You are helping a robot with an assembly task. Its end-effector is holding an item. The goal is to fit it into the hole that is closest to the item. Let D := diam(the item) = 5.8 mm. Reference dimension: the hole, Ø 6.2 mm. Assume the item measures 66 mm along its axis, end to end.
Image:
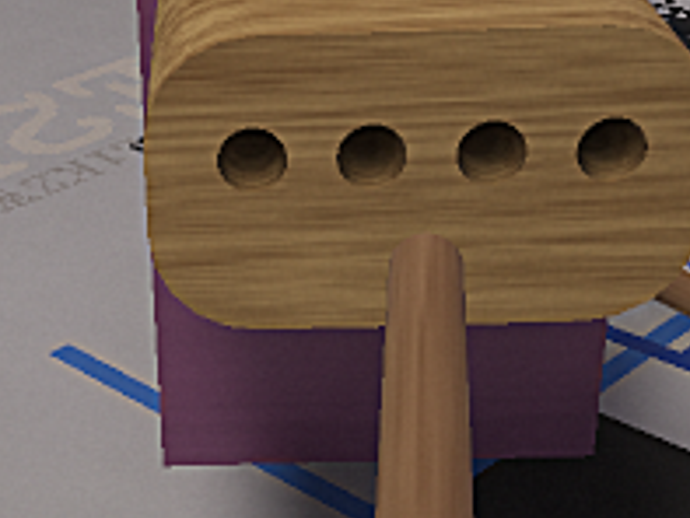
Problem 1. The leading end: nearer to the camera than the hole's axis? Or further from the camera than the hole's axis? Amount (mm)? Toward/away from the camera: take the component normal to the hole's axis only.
2.2 mm further

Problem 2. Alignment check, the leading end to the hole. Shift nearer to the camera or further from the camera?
nearer

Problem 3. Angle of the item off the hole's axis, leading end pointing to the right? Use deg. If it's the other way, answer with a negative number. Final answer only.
+7

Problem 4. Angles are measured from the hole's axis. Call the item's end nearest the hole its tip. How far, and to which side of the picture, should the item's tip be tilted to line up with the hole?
7° to the left

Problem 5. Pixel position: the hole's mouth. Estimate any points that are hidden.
[371, 157]

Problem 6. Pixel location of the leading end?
[426, 266]

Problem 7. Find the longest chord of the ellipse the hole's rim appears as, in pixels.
71

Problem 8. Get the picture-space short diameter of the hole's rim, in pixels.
63

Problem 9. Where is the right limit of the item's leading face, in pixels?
[463, 259]

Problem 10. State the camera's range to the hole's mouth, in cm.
13.6 cm

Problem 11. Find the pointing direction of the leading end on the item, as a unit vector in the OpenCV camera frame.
[0.13, -0.49, 0.86]

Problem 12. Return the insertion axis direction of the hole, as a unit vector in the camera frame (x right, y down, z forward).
[0.00, -0.49, 0.87]

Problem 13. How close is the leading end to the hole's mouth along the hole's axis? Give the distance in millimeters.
18.0 mm

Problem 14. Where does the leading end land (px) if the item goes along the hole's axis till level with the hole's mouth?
[401, 173]
